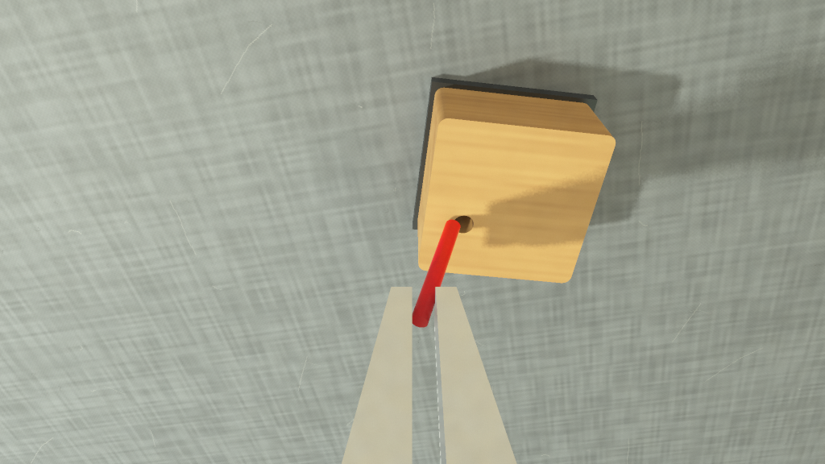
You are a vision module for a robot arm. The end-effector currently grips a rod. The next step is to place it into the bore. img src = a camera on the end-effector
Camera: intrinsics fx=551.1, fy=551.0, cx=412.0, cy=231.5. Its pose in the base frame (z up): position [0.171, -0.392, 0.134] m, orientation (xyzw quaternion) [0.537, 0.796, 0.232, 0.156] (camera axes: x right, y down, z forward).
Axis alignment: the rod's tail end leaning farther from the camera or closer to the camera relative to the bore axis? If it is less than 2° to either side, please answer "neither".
farther
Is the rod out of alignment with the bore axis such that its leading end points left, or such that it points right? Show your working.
Leading end at (452, 225)
30 mm back along its center line: (428, 293)
If it were straight, that would be at (459, 283)
The difference has a component of 32.3 px left
At about 3.64 px/mm, that's 32.3 / 3.64 = 8.9 mm
Its tail end leans asin(8.9 / 30) = 17° that way, so its leading end points right
=> right
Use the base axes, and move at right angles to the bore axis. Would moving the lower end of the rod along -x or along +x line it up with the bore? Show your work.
Move right ≈ 3.3 mm, along [-0.51, 0.86, 0.00]
Move farther from the camera ≈ 1.1 mm, along [0.86, 0.51, 0.00]
x: 3.3 × -0.51 + 1.1 × 0.86 = -0.7 mm
=> -x
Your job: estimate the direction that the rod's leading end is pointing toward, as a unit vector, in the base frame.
[-0.25, 0.20, -0.95]
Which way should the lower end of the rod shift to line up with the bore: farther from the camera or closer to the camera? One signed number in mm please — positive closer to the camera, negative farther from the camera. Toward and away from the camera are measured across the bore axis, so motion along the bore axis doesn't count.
-1.1
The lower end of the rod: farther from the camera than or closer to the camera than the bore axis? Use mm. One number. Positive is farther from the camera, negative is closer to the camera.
-1.1
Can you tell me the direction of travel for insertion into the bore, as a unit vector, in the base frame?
[0.00, 0.00, -1.00]
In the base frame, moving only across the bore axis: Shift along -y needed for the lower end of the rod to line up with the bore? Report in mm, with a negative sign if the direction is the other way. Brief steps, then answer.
Move right ≈ 3.3 mm, along [-0.51, 0.86, 0.00]
Move farther from the camera ≈ 1.1 mm, along [0.86, 0.51, 0.00]
y: 3.3 × 0.86 + 1.1 × 0.51 = 3.4 mm
=> -3.4
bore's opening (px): (463, 224)
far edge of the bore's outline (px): (464, 233)
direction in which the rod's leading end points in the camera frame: [0.27, -0.64, 0.72]
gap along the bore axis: 1.6 mm
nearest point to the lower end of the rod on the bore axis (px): (463, 227)
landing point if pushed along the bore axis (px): (452, 222)
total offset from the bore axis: 3.5 mm
